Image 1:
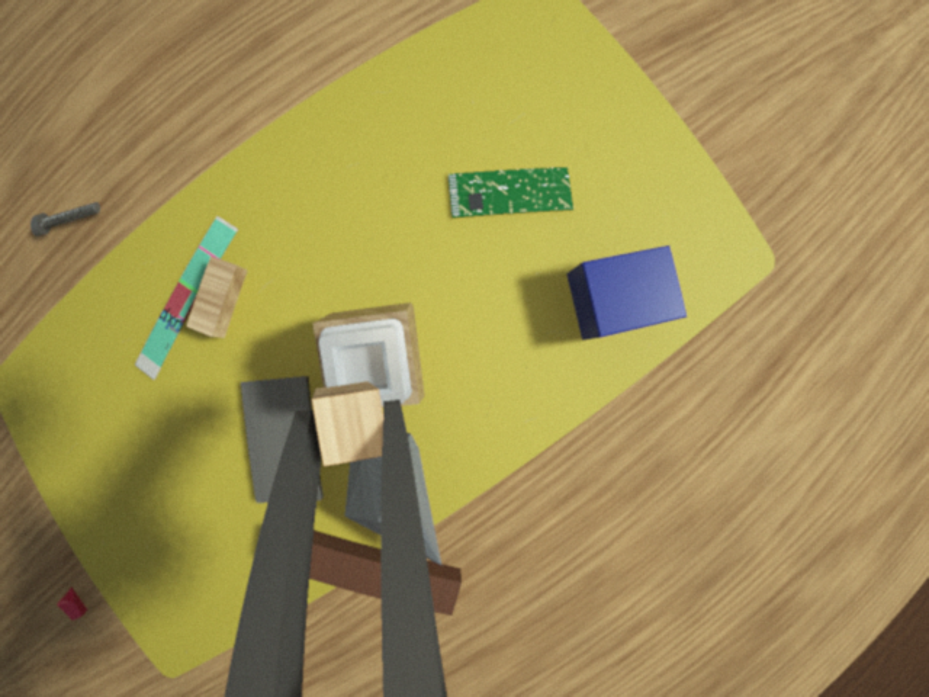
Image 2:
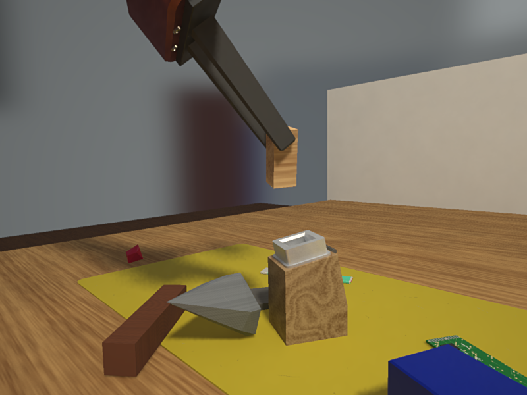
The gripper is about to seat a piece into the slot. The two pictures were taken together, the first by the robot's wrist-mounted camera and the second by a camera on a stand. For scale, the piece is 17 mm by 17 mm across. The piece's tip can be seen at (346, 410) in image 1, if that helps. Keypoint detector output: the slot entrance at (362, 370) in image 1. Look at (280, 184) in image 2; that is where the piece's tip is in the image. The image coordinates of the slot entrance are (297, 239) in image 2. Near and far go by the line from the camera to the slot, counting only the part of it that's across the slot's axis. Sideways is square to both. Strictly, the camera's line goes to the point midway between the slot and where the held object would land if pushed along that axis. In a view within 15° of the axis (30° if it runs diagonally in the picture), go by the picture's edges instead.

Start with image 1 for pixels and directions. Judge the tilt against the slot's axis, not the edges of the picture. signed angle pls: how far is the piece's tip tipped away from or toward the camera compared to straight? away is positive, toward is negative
+15°
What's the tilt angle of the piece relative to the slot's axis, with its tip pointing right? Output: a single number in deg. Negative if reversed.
-4
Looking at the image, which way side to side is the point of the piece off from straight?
Left
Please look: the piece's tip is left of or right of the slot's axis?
right
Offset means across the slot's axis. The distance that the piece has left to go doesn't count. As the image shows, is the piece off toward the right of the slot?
Yes
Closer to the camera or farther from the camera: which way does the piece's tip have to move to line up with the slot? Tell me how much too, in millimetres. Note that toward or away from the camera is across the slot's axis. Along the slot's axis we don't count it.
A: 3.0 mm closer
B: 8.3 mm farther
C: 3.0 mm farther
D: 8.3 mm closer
A
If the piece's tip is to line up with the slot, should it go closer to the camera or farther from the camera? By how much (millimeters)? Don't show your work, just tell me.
3.0 mm closer
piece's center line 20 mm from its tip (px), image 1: (348, 418)
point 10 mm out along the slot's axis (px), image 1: (358, 376)
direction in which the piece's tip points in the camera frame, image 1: [-0.25, 0.01, 0.97]
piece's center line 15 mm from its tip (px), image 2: (281, 164)
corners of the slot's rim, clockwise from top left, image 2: (282, 240), (303, 233), (313, 238), (290, 245)
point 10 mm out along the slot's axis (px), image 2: (294, 226)
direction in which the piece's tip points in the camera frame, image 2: [0.00, 0.95, 0.31]
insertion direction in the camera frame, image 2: [0.21, 0.97, 0.15]
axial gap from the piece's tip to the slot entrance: 43.5 mm
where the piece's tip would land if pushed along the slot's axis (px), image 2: (292, 240)
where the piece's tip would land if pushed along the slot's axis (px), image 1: (363, 379)
